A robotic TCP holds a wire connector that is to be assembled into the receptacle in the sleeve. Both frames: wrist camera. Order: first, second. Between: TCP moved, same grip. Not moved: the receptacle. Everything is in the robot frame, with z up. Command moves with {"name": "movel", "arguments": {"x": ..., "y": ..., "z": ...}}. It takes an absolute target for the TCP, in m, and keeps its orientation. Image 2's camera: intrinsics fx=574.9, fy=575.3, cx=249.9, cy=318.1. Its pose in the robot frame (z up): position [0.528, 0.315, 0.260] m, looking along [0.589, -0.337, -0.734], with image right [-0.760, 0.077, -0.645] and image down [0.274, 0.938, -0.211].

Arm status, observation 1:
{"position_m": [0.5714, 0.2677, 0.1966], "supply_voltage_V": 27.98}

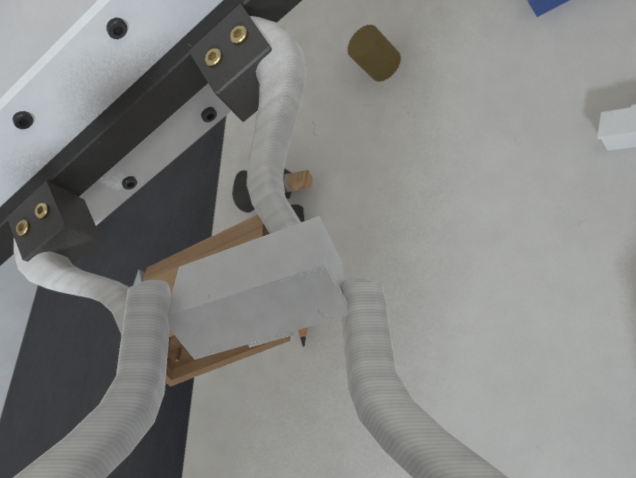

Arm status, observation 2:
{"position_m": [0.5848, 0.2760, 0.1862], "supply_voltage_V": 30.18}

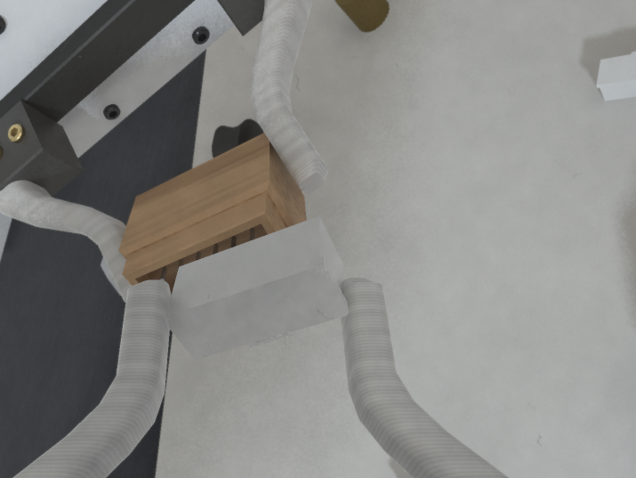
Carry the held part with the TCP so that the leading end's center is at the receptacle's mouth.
{"name": "movel", "arguments": {"x": 0.5979, "y": 0.2731, "z": 0.1853}}
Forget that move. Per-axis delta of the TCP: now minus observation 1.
[0.0134, 0.0083, -0.0104]
